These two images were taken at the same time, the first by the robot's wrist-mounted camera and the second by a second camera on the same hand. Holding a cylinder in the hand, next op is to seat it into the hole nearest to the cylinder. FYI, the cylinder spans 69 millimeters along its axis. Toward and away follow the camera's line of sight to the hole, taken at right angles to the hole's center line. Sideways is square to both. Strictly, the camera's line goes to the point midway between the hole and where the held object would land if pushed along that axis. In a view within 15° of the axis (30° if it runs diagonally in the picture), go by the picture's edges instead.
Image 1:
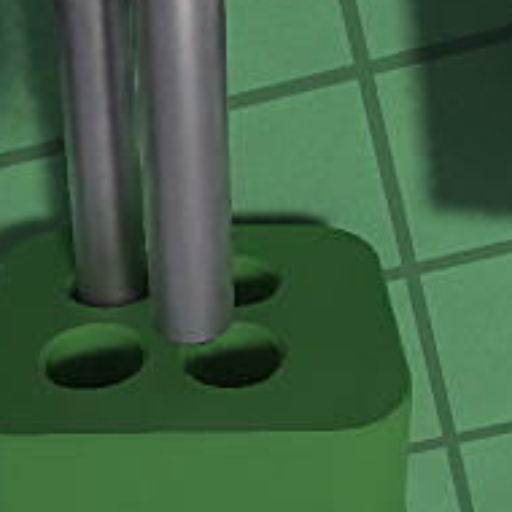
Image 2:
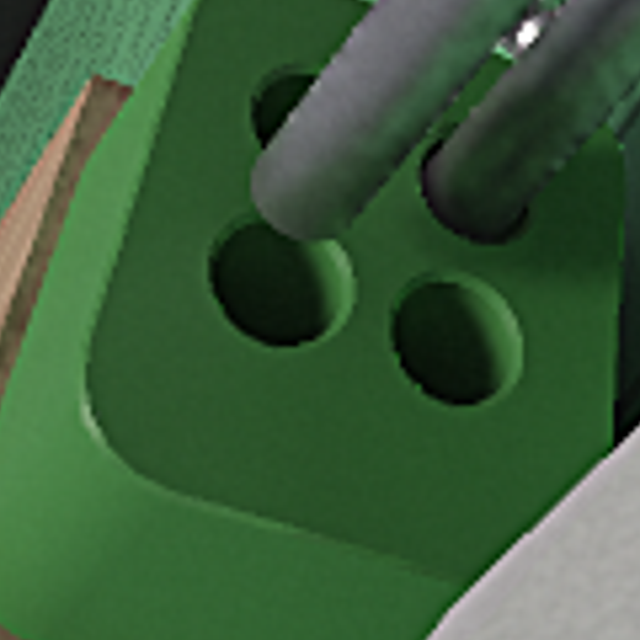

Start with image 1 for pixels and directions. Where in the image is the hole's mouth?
[232, 353]

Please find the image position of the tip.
[193, 328]

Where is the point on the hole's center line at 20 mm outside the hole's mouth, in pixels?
[230, 202]

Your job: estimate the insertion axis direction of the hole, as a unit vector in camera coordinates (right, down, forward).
[0.00, 0.94, 0.35]

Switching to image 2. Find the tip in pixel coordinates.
[298, 199]

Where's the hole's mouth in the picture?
[282, 277]

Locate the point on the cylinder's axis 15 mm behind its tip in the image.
[376, 100]

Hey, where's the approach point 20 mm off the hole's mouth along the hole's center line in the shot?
[386, 149]

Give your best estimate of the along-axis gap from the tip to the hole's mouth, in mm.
4.6

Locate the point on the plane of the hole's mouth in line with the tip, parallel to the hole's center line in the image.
[276, 227]

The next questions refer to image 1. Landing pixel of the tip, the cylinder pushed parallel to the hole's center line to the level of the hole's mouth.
[194, 361]

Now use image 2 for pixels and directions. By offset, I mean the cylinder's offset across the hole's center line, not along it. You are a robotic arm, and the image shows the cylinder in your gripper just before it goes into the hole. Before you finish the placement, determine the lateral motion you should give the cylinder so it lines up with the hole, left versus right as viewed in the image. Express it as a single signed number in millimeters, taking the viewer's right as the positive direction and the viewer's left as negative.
+3.1 mm

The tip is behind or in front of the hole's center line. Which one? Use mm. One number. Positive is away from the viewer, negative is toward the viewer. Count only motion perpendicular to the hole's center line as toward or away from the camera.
+3.6

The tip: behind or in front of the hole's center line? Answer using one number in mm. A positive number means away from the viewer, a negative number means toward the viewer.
+3.6

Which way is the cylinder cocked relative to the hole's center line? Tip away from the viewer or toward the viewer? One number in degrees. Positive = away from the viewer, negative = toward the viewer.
-1
